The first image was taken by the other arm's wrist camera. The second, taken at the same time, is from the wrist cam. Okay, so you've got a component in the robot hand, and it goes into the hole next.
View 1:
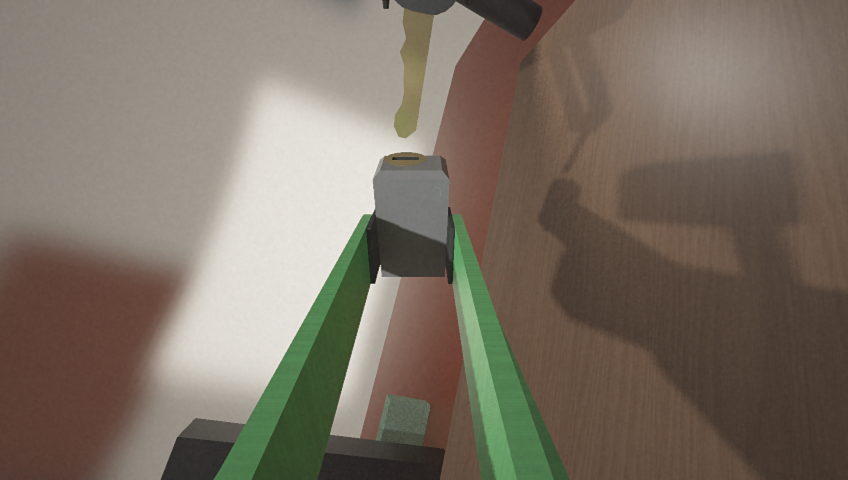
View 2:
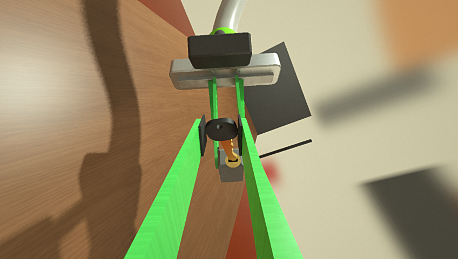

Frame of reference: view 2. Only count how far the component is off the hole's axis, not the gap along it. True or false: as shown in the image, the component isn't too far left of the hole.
True
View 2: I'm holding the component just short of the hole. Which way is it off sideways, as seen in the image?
Right.
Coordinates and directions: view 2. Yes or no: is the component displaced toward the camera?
Yes
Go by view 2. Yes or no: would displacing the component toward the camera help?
No
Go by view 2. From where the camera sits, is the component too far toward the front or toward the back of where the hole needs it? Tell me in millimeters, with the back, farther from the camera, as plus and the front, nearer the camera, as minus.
-2.2 mm
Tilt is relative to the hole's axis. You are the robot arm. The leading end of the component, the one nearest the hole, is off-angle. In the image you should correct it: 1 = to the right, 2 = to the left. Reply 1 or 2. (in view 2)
2
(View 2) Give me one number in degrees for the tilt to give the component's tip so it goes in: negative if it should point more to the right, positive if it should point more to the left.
+10°
